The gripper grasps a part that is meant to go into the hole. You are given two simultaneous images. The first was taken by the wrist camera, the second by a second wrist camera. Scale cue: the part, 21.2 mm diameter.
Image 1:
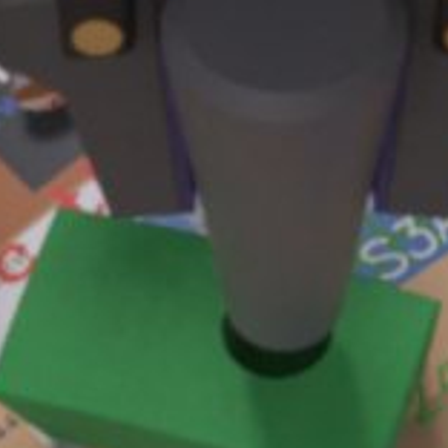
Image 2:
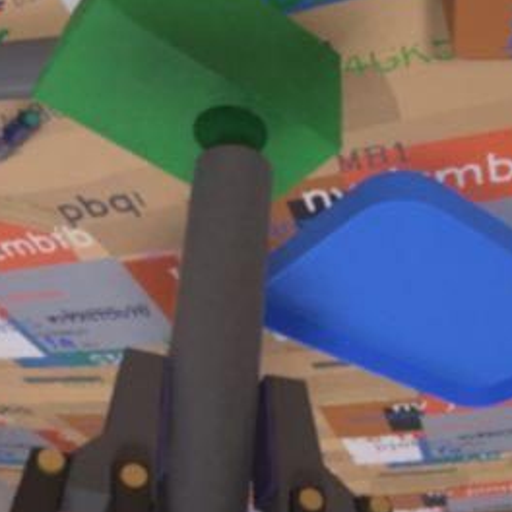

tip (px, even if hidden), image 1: x=284, y=298
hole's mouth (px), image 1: x=277, y=327
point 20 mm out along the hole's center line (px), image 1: x=269, y=291
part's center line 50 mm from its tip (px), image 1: x=284, y=204
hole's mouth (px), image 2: x=230, y=133
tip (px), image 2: x=233, y=164
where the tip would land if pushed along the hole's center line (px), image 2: x=238, y=132
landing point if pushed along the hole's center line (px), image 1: x=288, y=320
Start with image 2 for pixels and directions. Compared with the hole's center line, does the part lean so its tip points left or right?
left
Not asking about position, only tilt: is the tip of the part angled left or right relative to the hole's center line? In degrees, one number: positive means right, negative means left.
-3
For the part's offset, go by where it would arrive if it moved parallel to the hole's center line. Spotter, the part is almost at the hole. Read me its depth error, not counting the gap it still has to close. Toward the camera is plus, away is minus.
+1 mm
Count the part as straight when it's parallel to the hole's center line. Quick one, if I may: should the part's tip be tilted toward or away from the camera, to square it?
Away
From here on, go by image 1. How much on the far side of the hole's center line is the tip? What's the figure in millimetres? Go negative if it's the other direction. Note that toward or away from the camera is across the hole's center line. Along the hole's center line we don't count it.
1
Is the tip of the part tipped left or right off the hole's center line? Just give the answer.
left
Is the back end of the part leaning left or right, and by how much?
Right, 3°
